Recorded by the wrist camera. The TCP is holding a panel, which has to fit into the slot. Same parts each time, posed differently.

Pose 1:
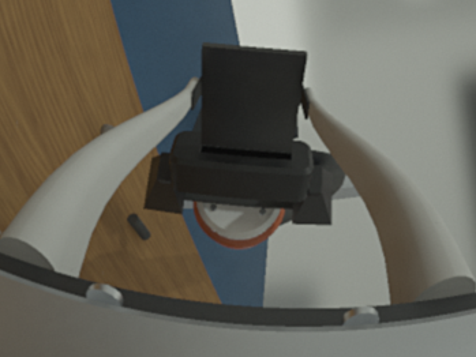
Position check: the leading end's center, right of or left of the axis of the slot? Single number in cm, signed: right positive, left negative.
0.0
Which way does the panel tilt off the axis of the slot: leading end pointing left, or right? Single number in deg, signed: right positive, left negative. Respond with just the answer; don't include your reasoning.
0
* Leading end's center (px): (246, 146)
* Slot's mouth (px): (246, 152)

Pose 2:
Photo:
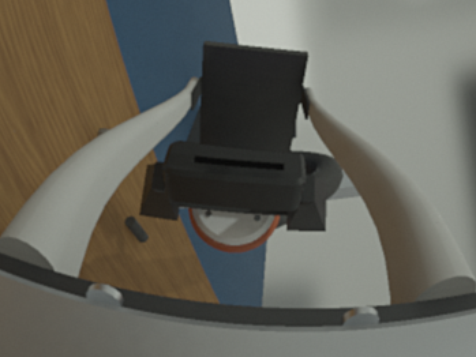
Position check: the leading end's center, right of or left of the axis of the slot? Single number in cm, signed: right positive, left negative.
0.2
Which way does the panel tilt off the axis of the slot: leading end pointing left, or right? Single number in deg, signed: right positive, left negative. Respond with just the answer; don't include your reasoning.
-1
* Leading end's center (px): (244, 146)
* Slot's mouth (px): (238, 163)

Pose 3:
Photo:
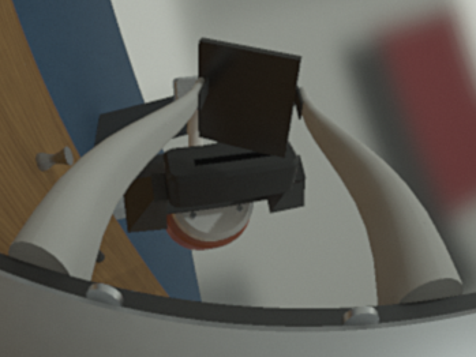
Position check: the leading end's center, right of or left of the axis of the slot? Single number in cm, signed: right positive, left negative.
0.2
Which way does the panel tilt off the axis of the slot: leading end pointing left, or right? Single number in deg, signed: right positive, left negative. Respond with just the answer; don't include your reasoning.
1
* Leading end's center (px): (241, 145)
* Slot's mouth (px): (236, 157)
